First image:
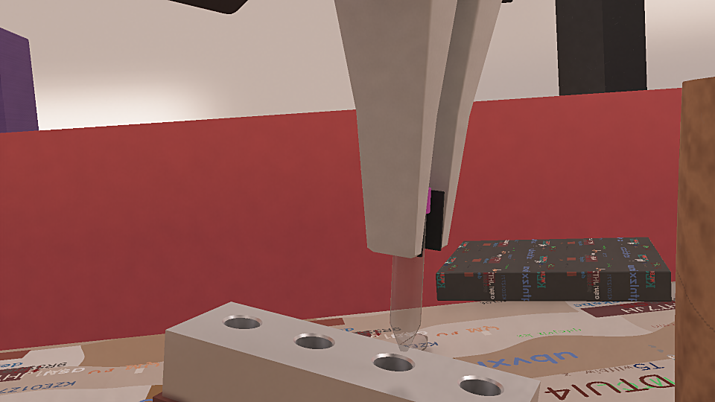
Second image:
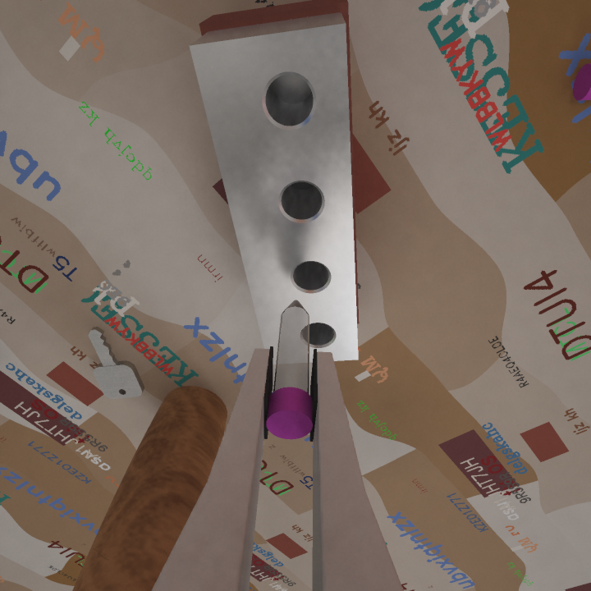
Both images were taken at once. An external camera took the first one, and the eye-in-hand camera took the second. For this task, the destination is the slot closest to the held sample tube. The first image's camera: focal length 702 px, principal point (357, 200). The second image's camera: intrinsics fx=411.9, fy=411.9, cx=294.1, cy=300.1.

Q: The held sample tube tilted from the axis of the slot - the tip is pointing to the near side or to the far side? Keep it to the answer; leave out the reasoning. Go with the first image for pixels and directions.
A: near side
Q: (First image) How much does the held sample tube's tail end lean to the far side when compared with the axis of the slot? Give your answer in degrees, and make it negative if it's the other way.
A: +1.7
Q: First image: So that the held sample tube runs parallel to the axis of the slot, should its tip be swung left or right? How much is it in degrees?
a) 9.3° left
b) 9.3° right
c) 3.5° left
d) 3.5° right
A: c
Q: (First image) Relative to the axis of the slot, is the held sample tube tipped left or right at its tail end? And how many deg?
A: left, 3.5°
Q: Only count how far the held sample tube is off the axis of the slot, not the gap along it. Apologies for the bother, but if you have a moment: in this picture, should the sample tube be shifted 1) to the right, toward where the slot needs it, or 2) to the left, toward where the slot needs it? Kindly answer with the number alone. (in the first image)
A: 2
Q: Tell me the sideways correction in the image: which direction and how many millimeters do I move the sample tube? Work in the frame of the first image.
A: Left, 2.9 mm
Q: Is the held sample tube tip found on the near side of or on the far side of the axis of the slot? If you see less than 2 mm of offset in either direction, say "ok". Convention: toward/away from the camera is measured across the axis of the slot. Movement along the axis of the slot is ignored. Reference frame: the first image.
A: near side
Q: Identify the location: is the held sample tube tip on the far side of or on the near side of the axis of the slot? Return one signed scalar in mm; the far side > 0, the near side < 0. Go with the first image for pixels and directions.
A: -6.8
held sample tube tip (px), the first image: (403, 350)
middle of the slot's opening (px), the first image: (393, 362)
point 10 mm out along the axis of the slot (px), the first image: (396, 331)
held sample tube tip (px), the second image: (295, 302)
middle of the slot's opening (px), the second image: (310, 277)
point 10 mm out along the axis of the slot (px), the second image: (310, 296)
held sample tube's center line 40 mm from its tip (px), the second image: (291, 394)
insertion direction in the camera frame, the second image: [0.04, -0.64, 0.76]
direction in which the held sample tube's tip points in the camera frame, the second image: [0.03, -0.59, 0.81]
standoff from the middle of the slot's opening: 7.0 mm
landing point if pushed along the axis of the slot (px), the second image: (296, 289)
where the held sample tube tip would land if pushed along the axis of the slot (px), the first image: (401, 372)
